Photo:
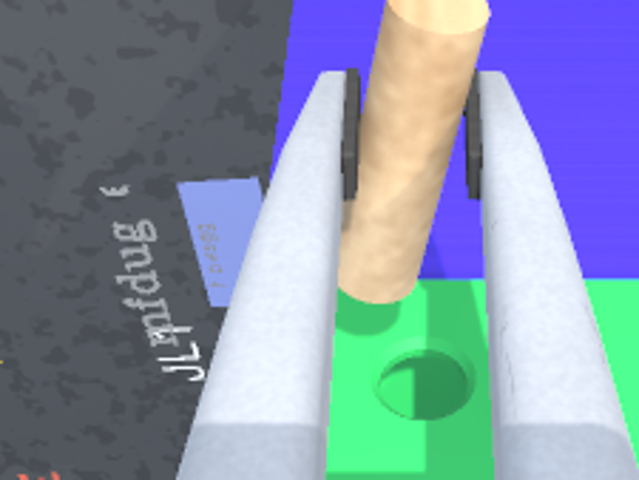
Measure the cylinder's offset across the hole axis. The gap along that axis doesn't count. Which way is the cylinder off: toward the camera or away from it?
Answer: Toward the camera, 1.9 mm.
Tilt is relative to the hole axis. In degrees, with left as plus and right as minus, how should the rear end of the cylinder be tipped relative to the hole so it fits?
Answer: +11°
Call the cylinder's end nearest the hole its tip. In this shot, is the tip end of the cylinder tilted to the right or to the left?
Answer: It's tilted to the left.
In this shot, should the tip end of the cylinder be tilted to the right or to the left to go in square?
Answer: It should be tilted to the right.
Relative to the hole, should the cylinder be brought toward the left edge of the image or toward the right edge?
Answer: It should be brought toward the right edge.
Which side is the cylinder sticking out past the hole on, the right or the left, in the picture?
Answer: left
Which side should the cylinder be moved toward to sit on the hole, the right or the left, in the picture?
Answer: right
